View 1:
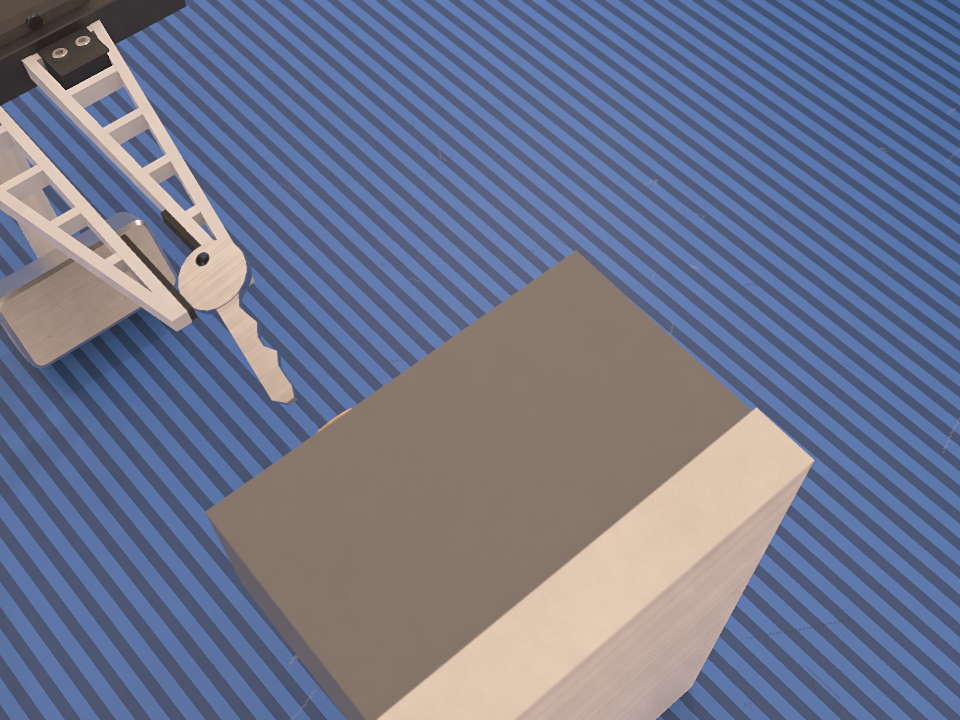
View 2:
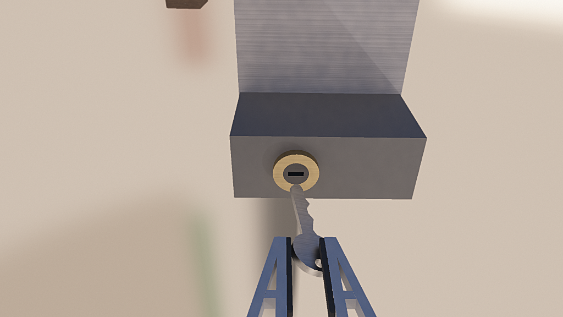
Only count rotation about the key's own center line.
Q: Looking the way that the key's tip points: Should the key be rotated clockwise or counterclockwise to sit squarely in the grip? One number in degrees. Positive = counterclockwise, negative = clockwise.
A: 19.7
